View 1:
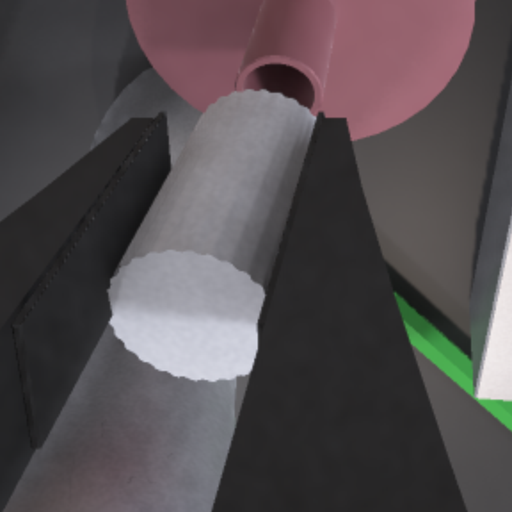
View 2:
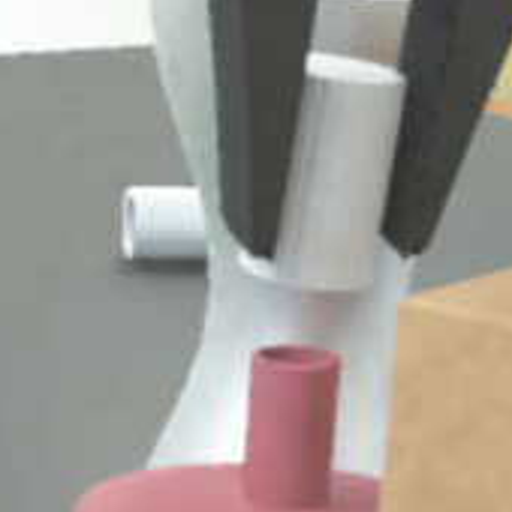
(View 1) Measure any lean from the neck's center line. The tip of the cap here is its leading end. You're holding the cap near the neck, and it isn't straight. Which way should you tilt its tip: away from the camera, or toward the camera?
toward
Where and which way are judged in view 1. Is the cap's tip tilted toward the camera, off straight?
No.
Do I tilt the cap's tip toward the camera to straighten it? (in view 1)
Yes.
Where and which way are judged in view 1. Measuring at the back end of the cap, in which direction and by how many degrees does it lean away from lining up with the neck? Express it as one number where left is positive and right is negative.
+5.1°
